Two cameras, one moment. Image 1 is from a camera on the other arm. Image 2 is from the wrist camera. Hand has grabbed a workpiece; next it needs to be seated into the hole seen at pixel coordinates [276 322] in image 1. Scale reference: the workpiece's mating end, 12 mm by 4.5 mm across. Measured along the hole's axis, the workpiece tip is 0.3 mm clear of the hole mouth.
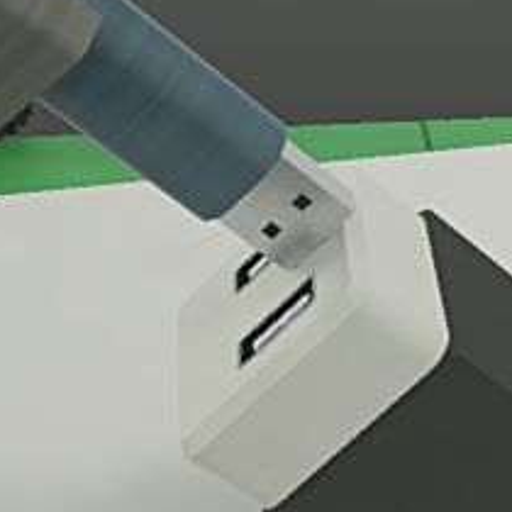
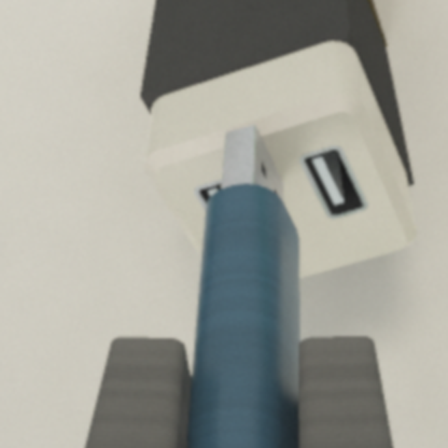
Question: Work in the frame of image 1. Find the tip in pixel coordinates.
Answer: [322, 234]
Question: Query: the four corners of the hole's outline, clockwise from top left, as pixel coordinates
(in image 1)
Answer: [239, 342], [311, 276], [313, 300], [240, 367]
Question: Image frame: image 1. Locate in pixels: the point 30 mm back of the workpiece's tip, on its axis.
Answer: [122, 80]
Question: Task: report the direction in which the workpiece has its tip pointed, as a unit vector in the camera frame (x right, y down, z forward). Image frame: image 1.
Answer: [0.67, 0.55, 0.50]
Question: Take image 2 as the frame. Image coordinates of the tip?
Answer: [255, 158]
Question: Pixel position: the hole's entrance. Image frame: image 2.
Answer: [334, 183]
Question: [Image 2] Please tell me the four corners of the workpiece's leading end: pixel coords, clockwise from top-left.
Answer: [224, 131], [256, 123], [284, 183], [254, 190]
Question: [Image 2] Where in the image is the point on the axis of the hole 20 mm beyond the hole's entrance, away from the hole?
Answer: [345, 290]
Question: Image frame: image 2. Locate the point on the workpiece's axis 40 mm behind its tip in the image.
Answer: [246, 406]
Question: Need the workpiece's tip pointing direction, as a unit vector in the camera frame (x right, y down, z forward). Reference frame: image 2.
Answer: [0.00, -0.55, 0.83]
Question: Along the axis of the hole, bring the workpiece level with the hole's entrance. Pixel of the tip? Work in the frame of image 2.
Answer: [255, 156]
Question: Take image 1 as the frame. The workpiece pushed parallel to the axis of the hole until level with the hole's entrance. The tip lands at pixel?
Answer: [324, 235]
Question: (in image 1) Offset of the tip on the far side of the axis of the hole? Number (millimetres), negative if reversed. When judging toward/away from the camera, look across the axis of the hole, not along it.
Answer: 4.1
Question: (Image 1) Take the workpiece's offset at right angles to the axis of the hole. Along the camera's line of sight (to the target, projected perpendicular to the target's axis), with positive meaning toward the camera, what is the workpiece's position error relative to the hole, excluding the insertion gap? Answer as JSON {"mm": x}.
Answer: {"mm": -4.1}
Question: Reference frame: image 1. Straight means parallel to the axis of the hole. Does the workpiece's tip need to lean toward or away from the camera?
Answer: It needs to lean away from the camera.
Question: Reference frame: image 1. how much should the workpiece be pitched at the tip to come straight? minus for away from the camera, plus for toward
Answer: -2.2°
